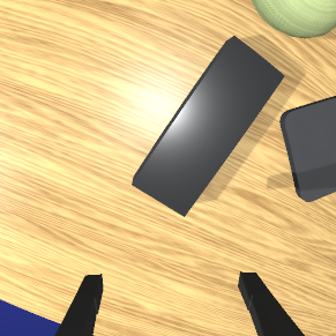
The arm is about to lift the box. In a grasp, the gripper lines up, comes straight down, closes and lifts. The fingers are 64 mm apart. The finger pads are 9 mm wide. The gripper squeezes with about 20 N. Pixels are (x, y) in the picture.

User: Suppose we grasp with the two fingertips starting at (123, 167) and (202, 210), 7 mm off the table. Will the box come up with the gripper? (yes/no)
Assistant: yes
